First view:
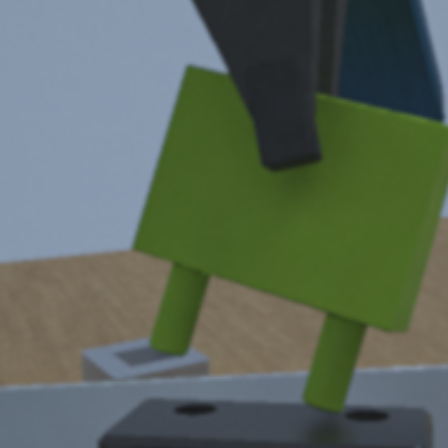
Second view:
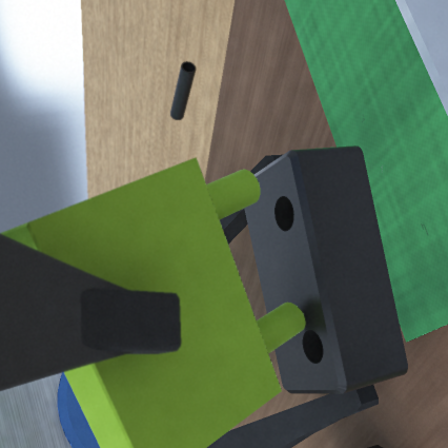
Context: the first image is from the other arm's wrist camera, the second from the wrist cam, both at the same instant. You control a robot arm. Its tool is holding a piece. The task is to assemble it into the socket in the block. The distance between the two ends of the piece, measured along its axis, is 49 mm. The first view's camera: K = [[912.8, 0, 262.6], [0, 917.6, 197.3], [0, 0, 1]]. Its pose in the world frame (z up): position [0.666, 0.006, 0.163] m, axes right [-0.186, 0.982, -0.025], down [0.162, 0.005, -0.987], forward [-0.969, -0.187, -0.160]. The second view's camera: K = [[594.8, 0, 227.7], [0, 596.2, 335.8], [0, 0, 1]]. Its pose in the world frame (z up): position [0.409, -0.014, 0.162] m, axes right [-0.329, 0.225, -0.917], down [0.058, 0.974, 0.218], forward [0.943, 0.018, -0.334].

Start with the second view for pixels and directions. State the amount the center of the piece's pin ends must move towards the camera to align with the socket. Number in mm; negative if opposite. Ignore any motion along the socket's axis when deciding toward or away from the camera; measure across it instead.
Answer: 0.0
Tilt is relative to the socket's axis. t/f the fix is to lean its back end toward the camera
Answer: false
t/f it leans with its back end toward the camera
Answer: true
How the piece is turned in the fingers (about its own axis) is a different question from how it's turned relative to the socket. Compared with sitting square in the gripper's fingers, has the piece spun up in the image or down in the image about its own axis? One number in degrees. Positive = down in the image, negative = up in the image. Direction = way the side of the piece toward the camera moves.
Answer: +7.6
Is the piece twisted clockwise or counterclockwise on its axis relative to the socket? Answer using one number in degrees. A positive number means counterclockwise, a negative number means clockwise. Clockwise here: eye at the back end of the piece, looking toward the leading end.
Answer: -9.4
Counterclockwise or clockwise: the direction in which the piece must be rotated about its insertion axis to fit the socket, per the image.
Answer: counterclockwise
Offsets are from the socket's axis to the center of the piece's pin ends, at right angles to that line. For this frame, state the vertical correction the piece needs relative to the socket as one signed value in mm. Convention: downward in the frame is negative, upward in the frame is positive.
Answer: -6.6 mm
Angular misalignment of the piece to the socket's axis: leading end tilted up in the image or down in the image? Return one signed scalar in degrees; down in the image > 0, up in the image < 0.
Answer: -15.5
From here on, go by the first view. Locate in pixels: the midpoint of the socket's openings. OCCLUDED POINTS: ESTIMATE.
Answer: (279, 412)
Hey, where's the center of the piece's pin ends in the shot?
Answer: (241, 378)
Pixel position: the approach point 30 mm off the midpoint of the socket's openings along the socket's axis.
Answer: (276, 232)
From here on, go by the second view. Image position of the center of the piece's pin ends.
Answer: (272, 253)
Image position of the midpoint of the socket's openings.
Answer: (298, 280)
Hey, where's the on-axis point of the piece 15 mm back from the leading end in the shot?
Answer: (221, 281)
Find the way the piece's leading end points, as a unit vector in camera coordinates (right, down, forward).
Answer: [0.71, -0.45, 0.54]
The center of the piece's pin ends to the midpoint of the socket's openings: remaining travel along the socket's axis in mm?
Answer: 5.3 mm
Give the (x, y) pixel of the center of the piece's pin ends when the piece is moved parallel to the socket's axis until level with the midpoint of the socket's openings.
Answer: (293, 249)
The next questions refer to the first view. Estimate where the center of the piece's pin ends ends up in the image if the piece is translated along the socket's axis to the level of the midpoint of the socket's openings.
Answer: (242, 410)
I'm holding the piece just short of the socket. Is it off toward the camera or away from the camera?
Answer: It's off away from the camera.
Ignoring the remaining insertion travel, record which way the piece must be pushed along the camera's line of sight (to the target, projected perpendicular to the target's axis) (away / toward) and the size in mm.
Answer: Toward, 1.9 mm
